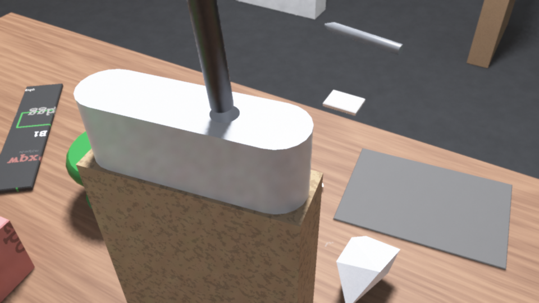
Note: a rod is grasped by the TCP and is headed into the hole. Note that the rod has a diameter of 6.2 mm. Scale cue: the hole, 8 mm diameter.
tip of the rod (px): (221, 104)
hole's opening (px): (224, 113)
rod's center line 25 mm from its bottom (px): (205, 19)
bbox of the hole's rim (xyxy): [209, 104, 240, 123]
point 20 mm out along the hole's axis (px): (218, 44)

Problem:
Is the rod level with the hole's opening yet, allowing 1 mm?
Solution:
no
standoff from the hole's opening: 3 mm
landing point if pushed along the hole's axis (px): (222, 115)

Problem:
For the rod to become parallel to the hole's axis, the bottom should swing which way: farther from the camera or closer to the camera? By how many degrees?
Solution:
closer, 6°

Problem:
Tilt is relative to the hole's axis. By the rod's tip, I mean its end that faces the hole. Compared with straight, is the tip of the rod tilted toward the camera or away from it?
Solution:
The tip is tilted 6° away from the camera.

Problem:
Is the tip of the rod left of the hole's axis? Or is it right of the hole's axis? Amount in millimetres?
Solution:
0 mm

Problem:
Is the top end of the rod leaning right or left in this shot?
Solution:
Left.

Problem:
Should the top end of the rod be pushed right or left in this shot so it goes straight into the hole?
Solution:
Right.
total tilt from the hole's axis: 7°
